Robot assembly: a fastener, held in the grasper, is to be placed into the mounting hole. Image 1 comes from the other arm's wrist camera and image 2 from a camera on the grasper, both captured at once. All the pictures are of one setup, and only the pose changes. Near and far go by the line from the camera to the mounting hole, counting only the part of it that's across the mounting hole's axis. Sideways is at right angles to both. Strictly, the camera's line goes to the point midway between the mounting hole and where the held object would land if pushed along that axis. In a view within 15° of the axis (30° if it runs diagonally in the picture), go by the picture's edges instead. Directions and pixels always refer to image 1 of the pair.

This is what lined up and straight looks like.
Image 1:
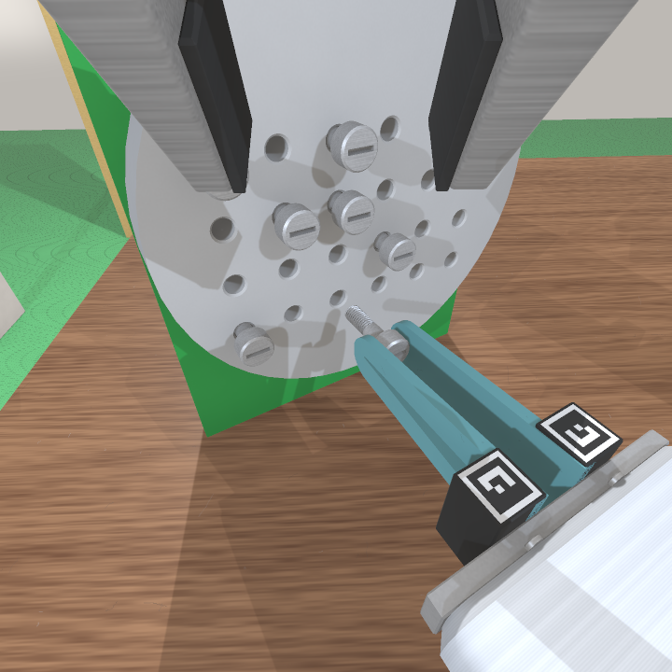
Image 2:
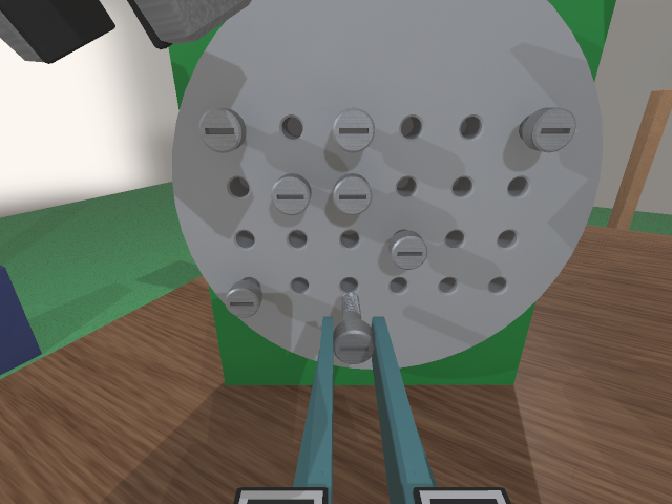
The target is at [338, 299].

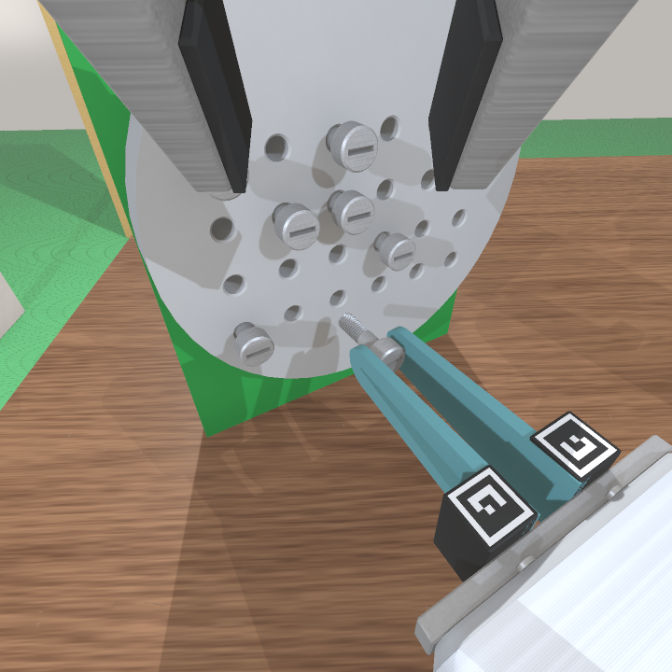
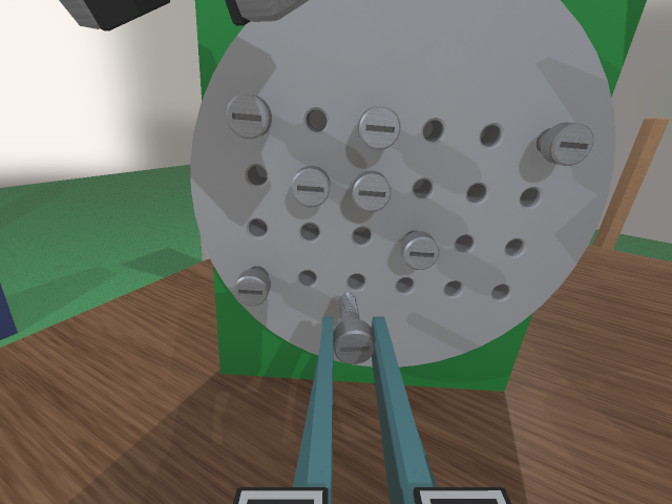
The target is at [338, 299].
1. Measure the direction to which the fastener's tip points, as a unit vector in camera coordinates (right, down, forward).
[-0.54, -0.54, 0.64]

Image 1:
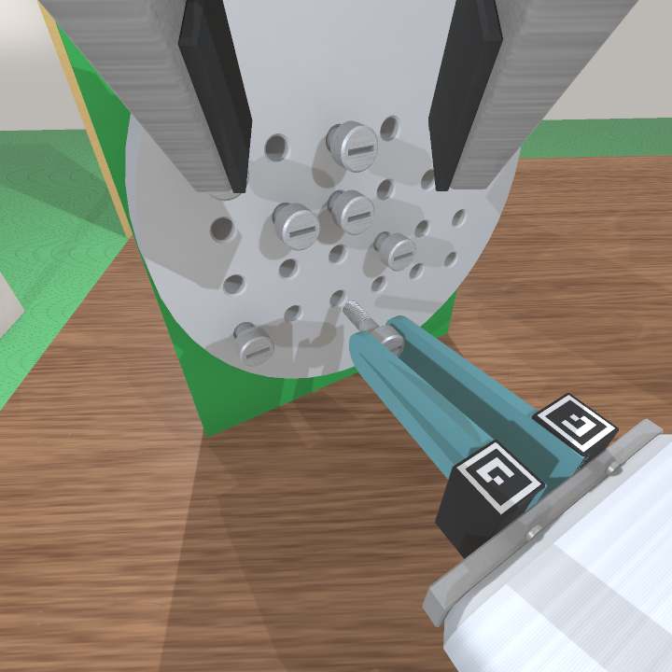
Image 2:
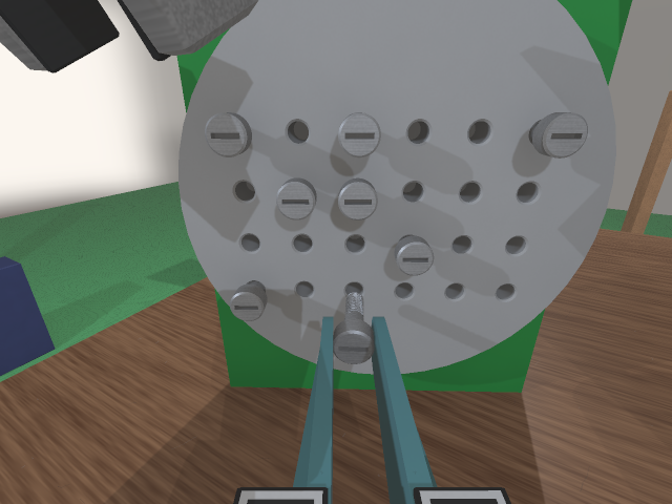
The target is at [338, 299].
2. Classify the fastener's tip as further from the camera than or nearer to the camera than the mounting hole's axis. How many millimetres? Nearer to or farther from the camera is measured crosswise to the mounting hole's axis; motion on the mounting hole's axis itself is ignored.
Nearer, 1 mm
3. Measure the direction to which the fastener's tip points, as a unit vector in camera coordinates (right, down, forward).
[-0.47, -0.57, 0.67]

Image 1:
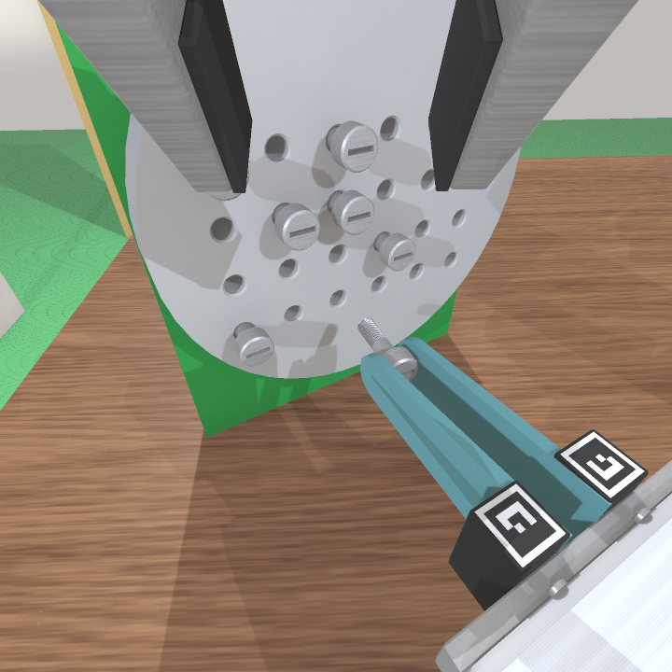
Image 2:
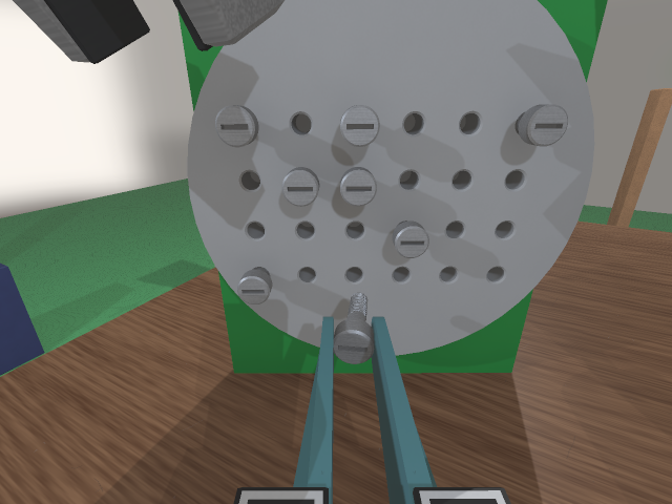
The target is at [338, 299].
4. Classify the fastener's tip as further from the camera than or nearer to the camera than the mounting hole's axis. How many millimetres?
Further, 1 mm
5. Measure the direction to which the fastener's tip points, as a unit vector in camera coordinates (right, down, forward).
[-0.38, -0.60, 0.71]

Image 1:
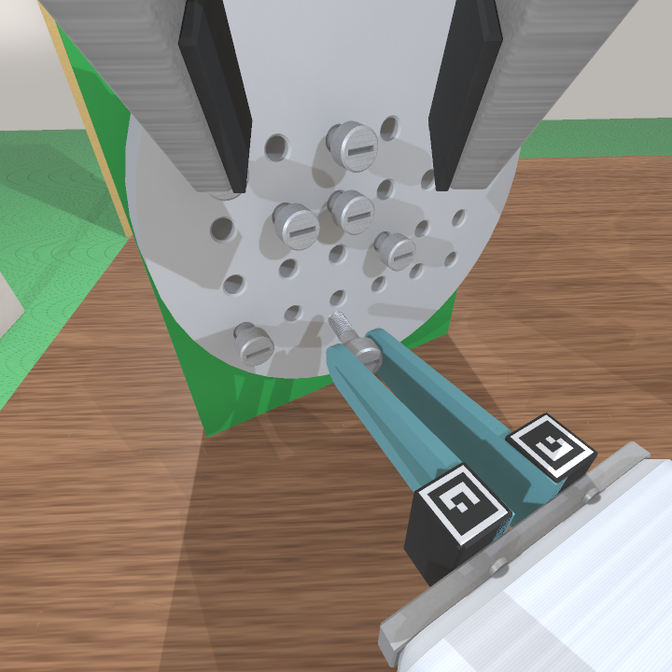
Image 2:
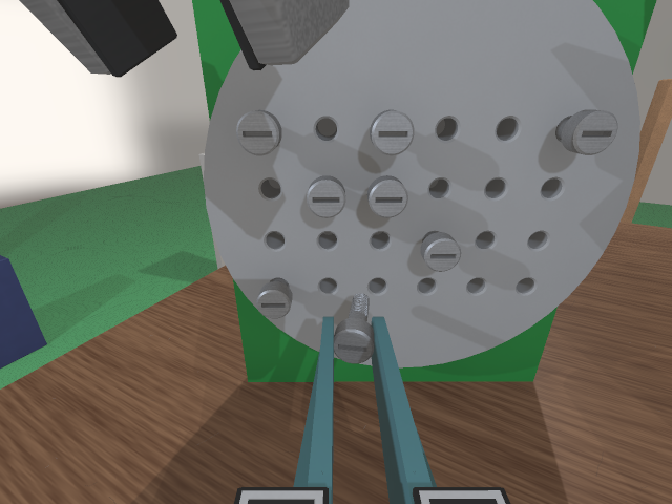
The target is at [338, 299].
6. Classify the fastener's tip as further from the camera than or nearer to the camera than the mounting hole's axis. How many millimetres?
Nearer, 5 mm
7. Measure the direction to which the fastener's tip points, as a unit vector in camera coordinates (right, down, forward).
[-0.36, -0.57, 0.74]
